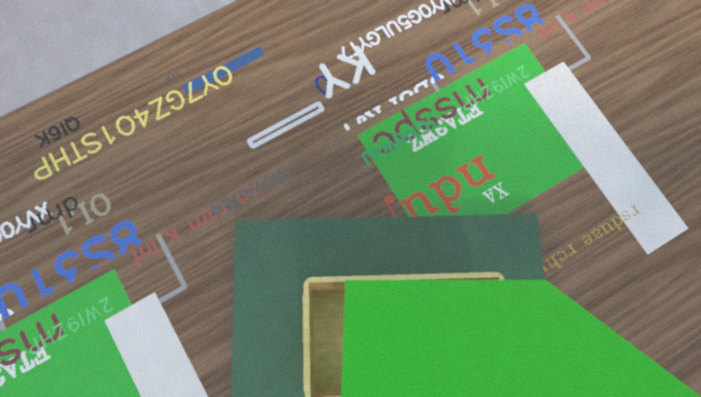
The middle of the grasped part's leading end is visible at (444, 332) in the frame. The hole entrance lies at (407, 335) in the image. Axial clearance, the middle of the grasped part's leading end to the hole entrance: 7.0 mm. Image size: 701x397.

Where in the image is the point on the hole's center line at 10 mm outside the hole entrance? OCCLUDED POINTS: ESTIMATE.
(411, 334)
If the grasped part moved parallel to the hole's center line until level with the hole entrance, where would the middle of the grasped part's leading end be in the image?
(439, 333)
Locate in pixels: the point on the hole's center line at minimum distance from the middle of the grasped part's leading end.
(410, 334)
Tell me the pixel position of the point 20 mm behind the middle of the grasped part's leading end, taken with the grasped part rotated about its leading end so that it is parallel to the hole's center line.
(458, 329)
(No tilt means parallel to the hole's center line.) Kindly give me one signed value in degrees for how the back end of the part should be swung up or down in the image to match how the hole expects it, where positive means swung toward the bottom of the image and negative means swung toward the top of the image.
-21°
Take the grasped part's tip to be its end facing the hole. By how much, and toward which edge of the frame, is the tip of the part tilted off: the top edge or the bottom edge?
21° toward the top edge
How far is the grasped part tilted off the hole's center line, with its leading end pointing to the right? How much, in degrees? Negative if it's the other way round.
+1
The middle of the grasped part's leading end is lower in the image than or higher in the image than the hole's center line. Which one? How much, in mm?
higher, 0.5 mm
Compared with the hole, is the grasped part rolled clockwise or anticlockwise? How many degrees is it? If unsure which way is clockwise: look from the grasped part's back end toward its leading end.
clockwise, 2°
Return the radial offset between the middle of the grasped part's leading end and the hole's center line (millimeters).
9.2 mm
